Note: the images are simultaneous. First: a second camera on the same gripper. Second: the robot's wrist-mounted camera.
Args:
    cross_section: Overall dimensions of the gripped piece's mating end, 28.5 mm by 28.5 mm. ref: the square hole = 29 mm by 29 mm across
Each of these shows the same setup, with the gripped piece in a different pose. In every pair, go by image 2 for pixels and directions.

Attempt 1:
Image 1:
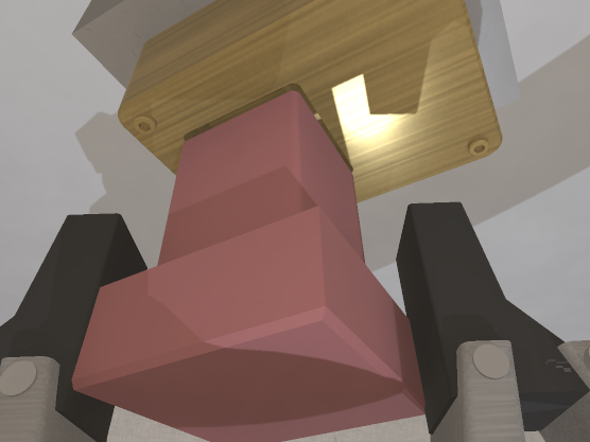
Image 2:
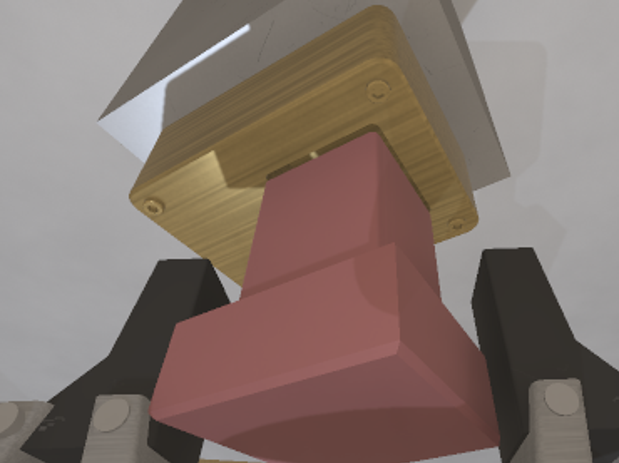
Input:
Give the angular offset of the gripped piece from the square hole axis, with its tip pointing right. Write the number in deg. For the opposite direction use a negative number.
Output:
0
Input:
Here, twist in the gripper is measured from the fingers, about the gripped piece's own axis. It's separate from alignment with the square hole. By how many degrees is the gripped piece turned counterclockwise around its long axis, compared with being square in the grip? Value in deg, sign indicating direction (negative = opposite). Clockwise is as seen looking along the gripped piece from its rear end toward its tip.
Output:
27
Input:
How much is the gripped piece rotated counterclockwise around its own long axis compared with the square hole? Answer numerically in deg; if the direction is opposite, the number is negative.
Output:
0
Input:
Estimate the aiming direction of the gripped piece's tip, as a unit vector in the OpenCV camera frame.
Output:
[-0.02, -0.76, 0.65]

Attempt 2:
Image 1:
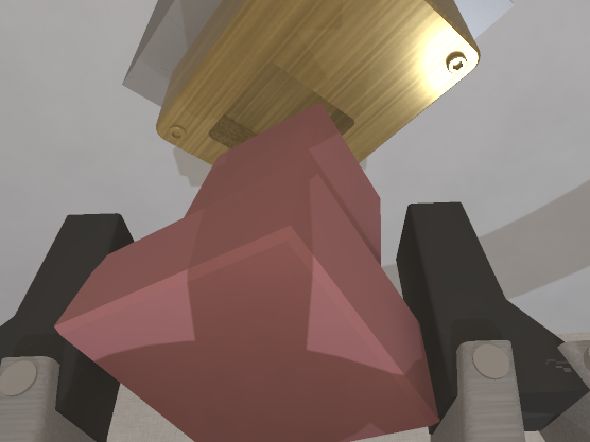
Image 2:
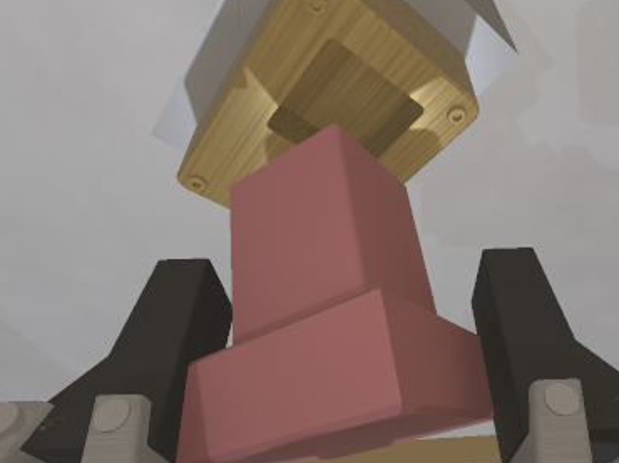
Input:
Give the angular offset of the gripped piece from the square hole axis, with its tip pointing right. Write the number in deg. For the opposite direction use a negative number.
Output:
-10
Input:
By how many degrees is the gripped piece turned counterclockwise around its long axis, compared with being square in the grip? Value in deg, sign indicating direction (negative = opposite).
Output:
31
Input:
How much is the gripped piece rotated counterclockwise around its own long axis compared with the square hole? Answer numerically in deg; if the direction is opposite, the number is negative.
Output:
-18
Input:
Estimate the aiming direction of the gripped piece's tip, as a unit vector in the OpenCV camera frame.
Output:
[-0.18, -0.87, 0.45]

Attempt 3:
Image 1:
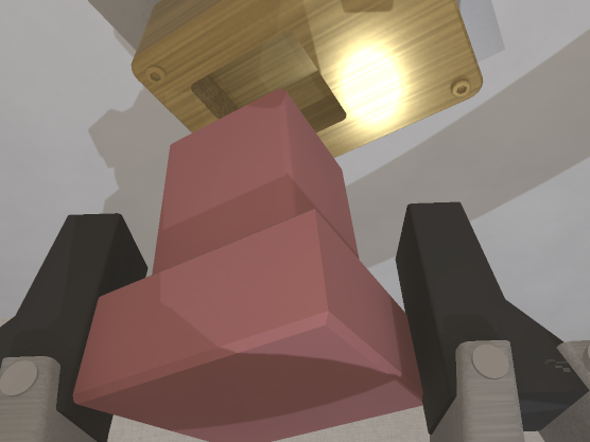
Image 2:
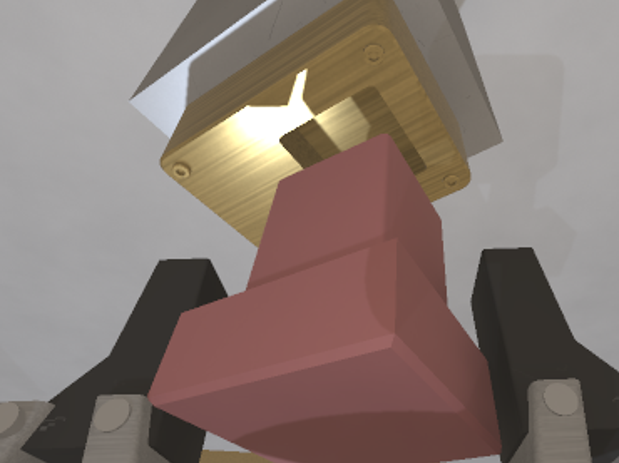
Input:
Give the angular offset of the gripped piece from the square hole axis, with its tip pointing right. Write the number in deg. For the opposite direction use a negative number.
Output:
3
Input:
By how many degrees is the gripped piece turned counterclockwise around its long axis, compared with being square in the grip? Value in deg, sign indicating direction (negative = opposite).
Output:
27
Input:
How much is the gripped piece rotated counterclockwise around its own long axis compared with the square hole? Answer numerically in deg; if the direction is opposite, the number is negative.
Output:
-2
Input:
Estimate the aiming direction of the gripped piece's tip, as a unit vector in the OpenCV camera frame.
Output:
[0.03, -0.74, 0.67]

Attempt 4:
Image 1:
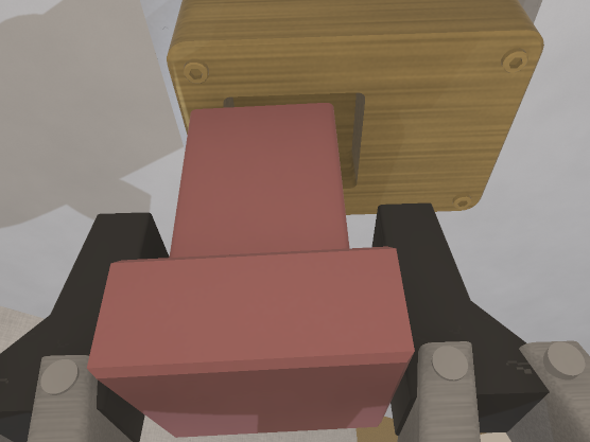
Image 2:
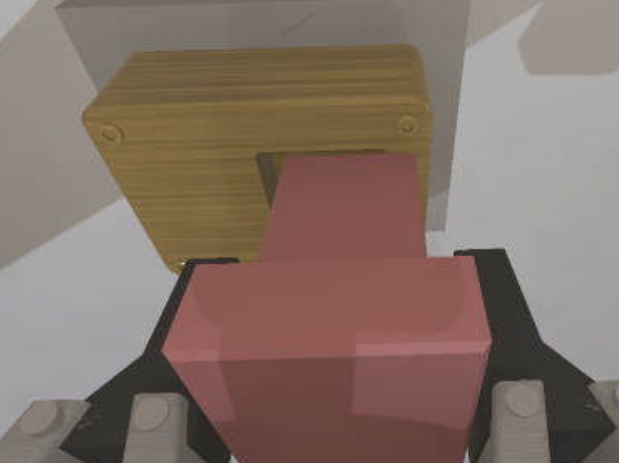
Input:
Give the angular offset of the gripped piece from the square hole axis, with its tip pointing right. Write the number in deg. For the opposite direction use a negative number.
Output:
1
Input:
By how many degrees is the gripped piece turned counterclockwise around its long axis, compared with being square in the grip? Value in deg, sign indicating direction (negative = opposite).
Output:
1
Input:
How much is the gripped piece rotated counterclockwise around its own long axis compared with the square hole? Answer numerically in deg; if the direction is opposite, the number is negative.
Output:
1
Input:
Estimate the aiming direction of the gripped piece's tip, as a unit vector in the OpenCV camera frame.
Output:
[-0.01, -0.70, 0.71]

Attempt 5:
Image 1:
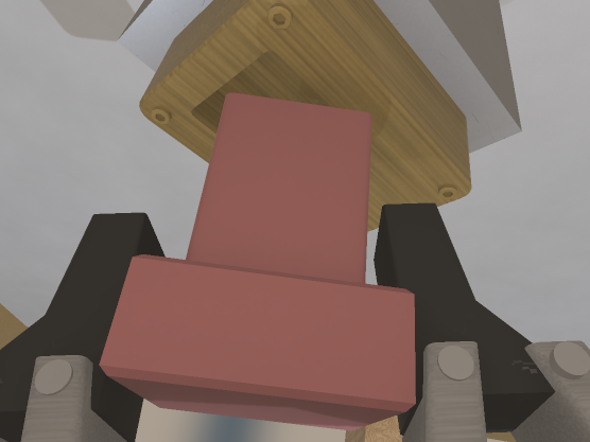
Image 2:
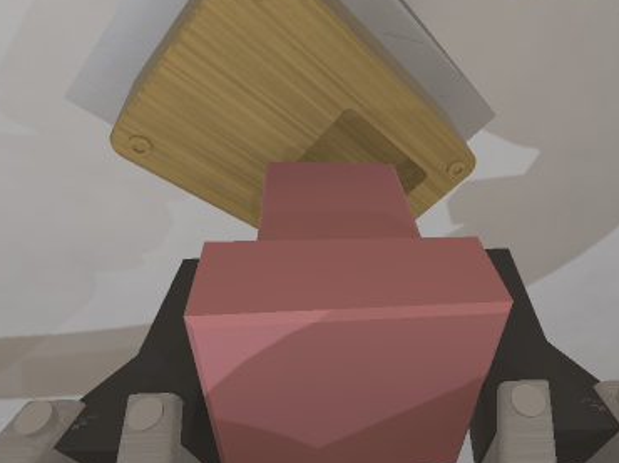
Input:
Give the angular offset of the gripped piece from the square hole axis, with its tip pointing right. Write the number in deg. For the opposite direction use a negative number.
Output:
2
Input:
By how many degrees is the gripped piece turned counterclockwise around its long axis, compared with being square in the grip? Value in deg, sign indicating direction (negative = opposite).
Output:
-6
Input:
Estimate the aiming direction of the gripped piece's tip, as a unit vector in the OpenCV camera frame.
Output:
[-0.16, -0.60, 0.78]
